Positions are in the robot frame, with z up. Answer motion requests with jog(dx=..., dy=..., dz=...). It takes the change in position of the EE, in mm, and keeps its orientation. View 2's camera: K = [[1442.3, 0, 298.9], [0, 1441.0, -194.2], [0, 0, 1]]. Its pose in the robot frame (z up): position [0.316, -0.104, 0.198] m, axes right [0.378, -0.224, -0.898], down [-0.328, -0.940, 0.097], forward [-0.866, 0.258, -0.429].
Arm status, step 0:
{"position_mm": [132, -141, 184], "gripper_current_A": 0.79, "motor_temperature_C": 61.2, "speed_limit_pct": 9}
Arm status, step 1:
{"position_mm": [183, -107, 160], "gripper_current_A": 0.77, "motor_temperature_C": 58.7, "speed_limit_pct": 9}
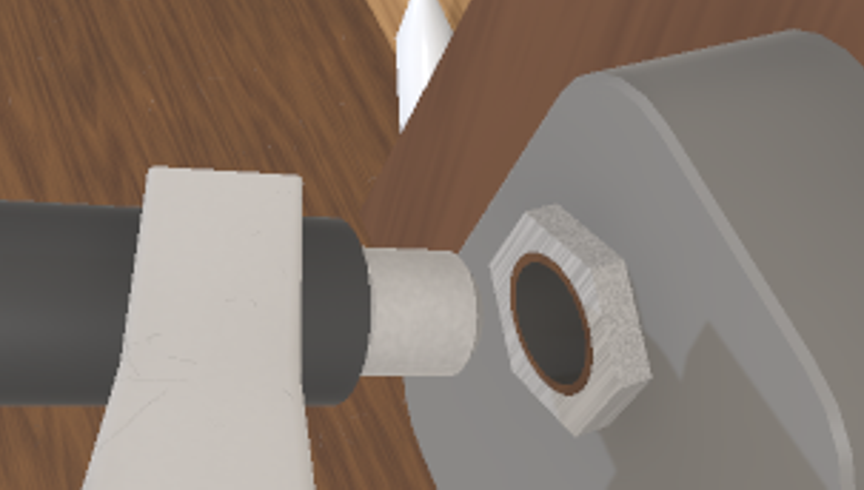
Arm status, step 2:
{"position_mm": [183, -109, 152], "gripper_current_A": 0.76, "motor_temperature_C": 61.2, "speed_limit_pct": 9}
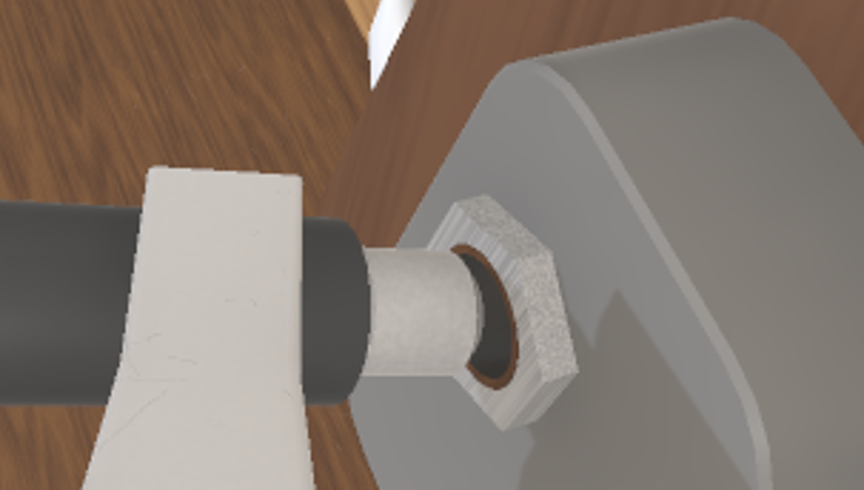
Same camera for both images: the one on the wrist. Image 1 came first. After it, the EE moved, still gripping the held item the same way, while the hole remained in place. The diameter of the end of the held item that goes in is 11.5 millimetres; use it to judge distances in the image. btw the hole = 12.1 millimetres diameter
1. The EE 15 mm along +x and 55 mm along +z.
jog(dx=15, dy=0, dz=55)

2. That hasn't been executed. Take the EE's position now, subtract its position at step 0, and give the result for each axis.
[51, 32, -32]
